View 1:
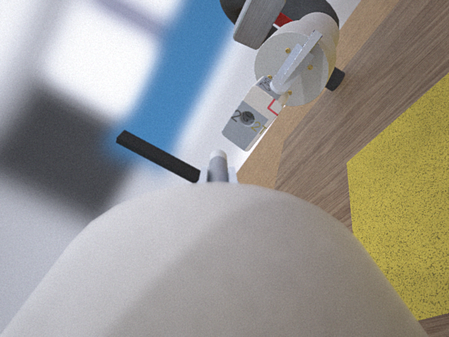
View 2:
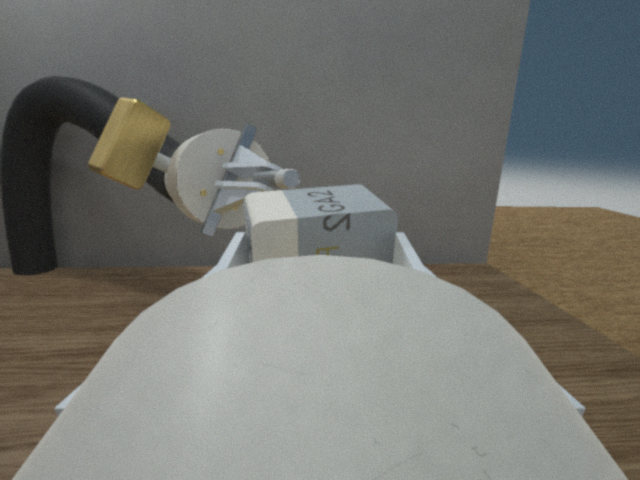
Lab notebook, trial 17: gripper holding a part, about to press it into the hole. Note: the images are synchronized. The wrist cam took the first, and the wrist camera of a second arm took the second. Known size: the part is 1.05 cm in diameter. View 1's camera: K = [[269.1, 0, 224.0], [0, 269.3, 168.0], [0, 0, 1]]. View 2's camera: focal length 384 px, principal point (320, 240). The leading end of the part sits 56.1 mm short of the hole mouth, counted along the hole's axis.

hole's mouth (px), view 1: (247, 118)
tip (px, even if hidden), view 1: (218, 157)
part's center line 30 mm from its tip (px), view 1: (218, 179)
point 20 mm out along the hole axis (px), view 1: (239, 128)
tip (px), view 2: (291, 178)
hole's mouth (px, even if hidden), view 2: (306, 214)
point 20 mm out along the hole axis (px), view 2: (296, 199)
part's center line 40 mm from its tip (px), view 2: (262, 179)
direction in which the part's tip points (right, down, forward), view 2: [0.52, 0.13, -0.84]
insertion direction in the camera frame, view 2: [0.25, 0.41, -0.88]
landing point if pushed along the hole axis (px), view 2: (317, 215)
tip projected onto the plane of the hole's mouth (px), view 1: (245, 123)

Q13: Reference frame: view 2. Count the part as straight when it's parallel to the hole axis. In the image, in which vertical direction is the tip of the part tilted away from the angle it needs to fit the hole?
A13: Up

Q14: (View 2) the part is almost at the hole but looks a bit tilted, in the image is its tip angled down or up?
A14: its tip is angled up.

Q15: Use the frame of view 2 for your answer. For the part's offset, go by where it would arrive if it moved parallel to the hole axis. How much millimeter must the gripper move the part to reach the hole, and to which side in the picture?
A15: 4 mm to the left

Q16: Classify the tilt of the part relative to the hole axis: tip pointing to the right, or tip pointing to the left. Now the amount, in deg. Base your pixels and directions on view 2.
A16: right, 17°

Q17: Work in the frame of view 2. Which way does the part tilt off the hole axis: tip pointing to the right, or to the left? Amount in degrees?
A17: right, 17°

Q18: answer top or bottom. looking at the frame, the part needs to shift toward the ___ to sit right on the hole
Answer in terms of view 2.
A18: top

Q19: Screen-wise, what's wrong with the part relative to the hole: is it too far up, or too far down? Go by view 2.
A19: It's too far down on the screen.

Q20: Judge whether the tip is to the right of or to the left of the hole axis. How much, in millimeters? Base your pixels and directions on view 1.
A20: left, 2 mm
